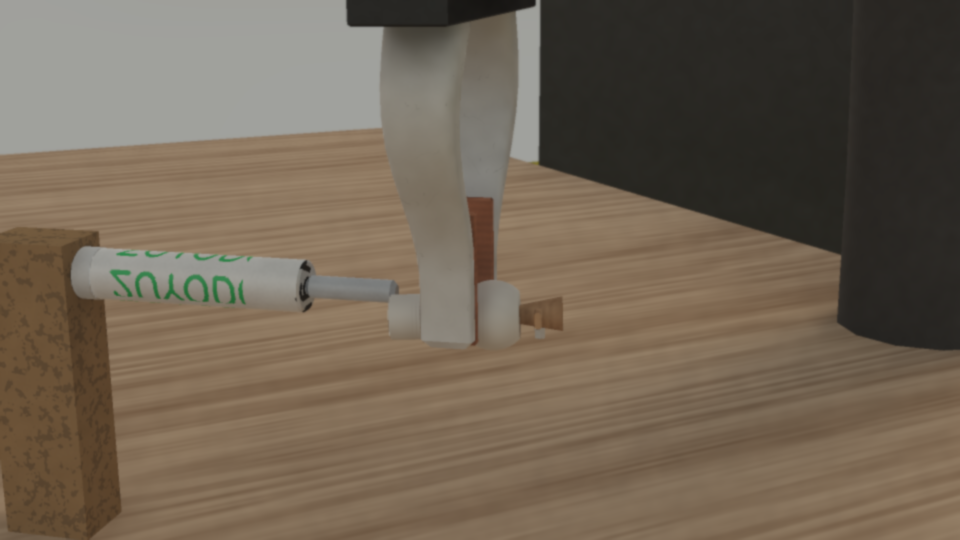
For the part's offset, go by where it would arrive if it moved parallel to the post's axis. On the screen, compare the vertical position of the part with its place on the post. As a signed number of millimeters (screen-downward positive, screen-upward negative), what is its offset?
+7 mm

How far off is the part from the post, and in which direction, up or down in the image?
7 mm down

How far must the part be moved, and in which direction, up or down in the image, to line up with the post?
7 mm up

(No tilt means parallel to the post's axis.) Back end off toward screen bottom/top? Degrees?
Toward screen top, 5°

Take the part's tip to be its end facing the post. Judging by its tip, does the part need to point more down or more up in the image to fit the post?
up

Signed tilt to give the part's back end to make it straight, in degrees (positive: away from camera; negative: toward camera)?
-8°

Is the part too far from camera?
No
